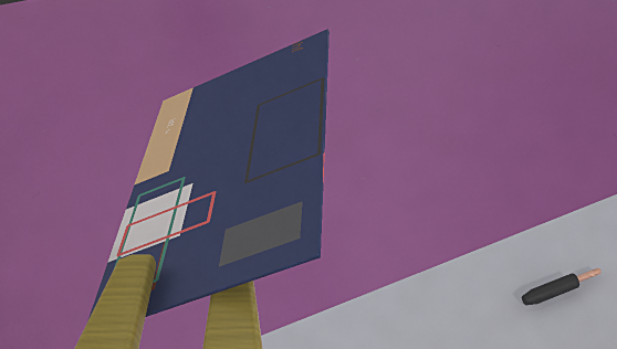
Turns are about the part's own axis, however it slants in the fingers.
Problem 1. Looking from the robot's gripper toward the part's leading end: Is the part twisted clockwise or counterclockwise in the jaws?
Counterclockwise
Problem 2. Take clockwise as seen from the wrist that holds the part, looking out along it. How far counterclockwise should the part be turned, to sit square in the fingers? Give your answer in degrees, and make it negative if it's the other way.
-23.4
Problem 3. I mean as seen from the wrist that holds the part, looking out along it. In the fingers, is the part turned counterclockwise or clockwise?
Counterclockwise
